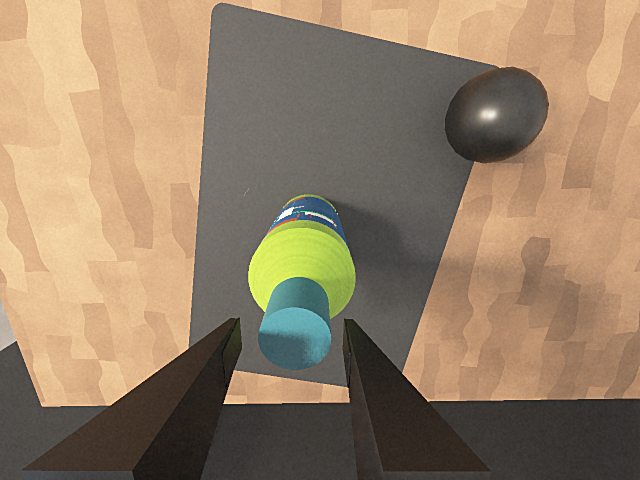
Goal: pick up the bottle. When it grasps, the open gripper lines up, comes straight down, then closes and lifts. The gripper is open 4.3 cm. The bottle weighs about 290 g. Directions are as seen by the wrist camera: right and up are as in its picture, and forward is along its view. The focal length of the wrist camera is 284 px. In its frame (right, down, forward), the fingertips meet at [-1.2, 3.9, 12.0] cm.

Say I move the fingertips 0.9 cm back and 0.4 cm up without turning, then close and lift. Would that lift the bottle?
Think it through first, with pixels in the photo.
Open fingertips: [235, 330] and [345, 331]
Their height above the table: 17.6 cm
Way in: clear.
The fingers overlap it by 0.3 cm from their tips.
Width at the pads: 2.7 cm
Once gripped, the pads press on it head-on.
Weight: about 290 g
Center of mass: [305, 249], 0.1 cm horizontally from the middle of where it's gripped
The pads can hold that.
Answer: Yes.

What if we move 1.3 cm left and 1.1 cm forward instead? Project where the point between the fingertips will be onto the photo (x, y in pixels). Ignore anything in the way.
[265, 325]

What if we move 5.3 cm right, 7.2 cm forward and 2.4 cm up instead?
[381, 262]
